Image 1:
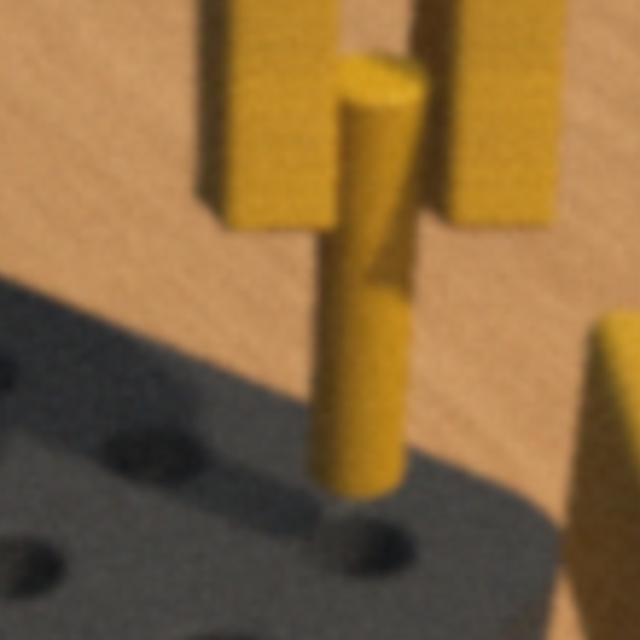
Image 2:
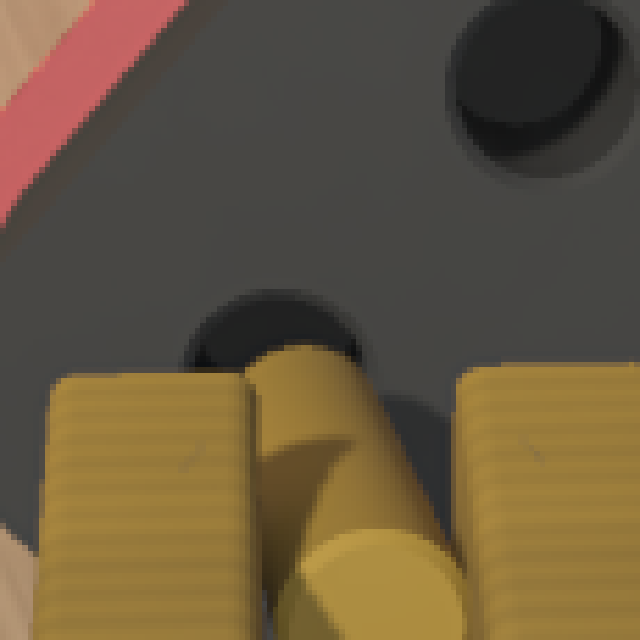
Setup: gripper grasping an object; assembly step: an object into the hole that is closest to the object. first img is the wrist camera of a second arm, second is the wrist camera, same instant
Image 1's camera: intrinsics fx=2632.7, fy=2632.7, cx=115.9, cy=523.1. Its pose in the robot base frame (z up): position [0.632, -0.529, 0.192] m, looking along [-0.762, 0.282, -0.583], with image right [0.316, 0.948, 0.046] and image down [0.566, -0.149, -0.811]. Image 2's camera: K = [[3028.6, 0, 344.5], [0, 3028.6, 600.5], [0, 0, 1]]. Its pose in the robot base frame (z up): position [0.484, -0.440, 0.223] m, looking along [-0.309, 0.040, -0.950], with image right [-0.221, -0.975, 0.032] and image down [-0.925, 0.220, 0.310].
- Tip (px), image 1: (353, 473)
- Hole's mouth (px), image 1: (358, 541)
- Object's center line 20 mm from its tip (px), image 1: (363, 304)
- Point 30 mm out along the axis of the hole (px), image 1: (390, 285)
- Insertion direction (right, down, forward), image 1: [-0.05, 0.81, 0.58]
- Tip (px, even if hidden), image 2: (302, 420)
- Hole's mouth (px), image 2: (279, 388)
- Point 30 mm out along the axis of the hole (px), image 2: (285, 522)
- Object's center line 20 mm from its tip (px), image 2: (331, 501)
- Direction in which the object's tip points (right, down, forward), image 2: [-0.09, -0.28, 0.96]
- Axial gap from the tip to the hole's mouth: 8 mm
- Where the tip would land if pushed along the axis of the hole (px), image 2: (300, 387)
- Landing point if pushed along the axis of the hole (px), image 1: (345, 542)

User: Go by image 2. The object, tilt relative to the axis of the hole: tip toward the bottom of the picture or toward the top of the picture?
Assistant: Down

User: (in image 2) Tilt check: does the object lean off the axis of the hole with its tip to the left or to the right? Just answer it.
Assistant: Left

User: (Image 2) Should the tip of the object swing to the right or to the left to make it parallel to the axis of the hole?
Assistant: Right

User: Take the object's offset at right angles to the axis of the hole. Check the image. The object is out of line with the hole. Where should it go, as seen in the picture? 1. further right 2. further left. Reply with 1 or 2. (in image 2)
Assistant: 2

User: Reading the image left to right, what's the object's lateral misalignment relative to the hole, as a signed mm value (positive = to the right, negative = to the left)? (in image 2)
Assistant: +1 mm
